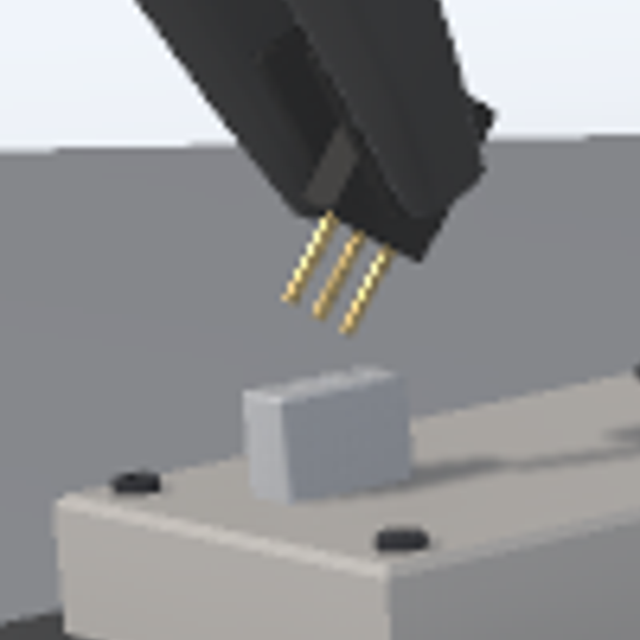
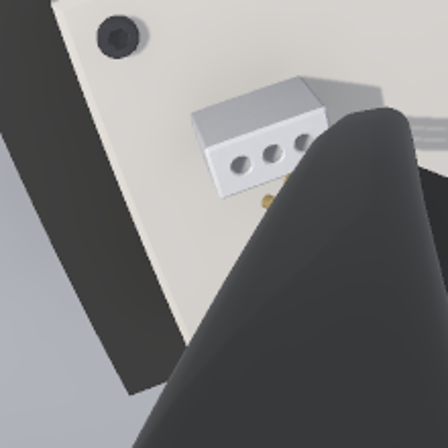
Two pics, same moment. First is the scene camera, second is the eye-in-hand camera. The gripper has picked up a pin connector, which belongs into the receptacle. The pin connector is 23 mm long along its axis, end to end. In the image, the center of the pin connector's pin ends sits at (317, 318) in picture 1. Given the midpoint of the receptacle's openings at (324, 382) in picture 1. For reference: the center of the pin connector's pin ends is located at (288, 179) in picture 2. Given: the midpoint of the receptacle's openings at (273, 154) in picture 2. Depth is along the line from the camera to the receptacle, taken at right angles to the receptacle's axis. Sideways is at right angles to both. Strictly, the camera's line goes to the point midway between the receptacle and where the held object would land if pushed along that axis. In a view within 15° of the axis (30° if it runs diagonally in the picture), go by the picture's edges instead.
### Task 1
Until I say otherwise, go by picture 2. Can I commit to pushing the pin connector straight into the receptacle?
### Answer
Not yet. Swing the pin connector's rear end 29.6° to the left and 17.8° nearer to the camera, pivoting on its tip. Then slide it straight in.
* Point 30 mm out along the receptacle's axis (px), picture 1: (293, 40)
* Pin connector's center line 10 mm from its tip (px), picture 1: (370, 216)
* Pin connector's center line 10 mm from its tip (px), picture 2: (371, 214)
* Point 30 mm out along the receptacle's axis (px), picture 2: (378, 331)
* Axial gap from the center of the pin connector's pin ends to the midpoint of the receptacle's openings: 5.7 mm
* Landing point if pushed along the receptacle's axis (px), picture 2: (273, 153)
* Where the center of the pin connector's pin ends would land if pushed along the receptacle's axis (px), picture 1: (323, 382)
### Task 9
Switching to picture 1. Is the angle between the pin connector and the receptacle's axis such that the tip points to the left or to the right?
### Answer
Left
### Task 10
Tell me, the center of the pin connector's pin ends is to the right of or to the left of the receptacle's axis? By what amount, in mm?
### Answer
0.0 mm
